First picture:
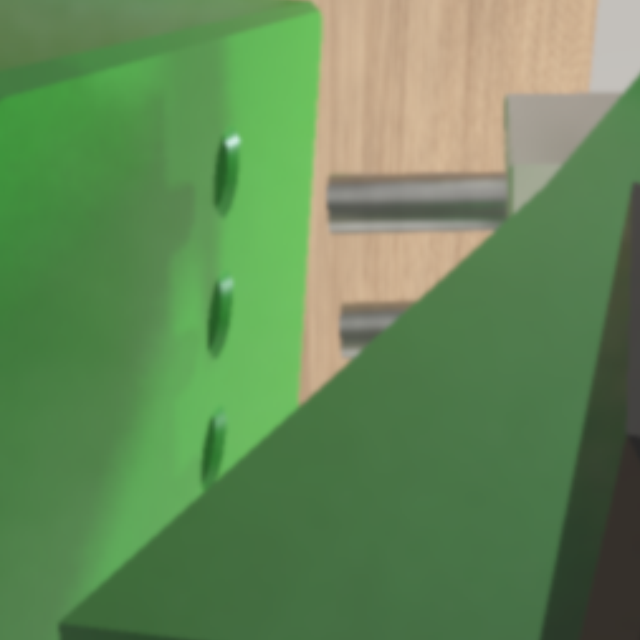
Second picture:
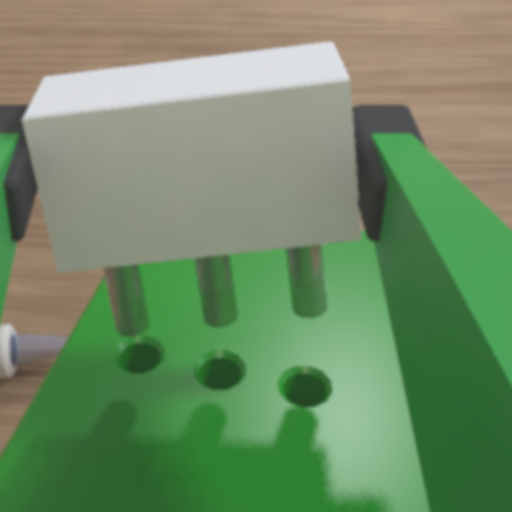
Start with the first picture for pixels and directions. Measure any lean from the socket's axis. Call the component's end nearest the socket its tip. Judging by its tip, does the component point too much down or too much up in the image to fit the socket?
down
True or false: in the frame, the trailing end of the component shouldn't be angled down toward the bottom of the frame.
False
